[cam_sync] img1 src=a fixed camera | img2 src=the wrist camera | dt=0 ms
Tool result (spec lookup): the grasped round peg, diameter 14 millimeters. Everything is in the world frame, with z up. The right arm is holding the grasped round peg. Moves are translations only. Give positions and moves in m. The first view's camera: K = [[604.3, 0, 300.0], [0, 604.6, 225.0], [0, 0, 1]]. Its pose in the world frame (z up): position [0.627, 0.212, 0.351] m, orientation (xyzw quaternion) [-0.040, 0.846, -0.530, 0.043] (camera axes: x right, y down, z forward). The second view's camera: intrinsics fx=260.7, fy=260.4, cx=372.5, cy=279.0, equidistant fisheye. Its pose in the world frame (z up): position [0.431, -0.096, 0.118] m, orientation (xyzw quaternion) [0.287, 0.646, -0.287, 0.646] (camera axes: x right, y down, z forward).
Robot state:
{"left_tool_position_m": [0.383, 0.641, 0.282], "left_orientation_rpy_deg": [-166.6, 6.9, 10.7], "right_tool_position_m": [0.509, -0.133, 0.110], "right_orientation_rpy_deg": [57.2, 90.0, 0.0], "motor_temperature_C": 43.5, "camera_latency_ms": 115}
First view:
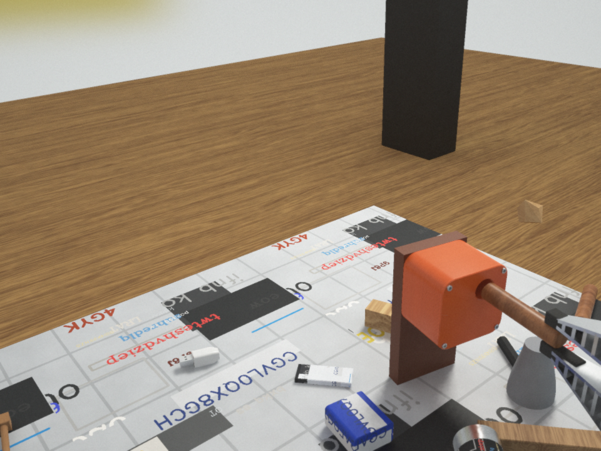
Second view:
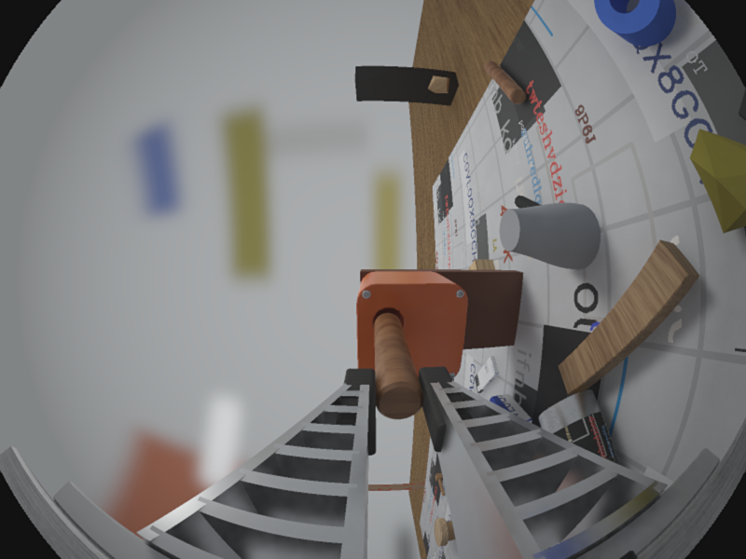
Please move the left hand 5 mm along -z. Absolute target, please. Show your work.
Now at [0.383, 0.641, 0.282]
Move by [0.000, 0.000, -0.005]
x: 0.383 + 0.000 = 0.383
y: 0.641 + 0.000 = 0.641
z: 0.282 - 0.005 = 0.277
Answer: [0.383, 0.641, 0.277]
